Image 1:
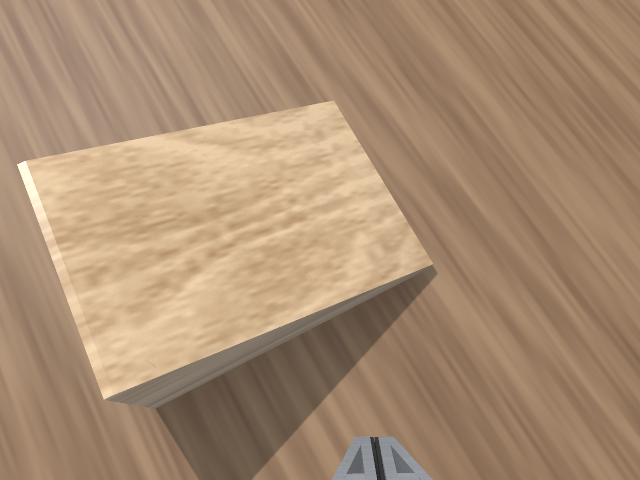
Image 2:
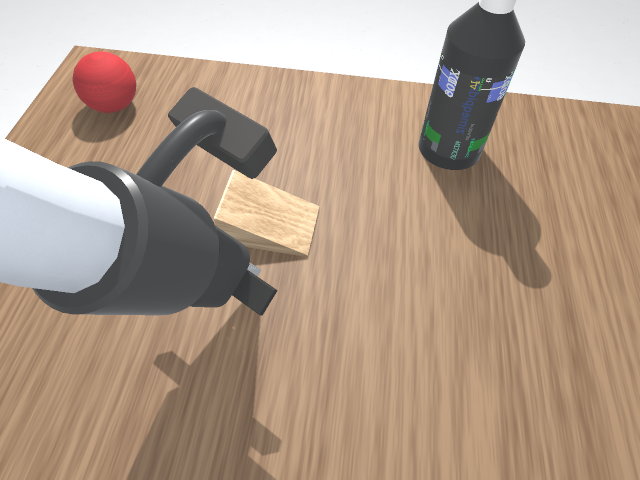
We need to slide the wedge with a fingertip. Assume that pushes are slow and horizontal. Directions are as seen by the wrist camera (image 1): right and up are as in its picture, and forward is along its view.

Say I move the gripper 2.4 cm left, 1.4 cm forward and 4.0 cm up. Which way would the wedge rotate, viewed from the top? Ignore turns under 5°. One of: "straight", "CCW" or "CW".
CCW
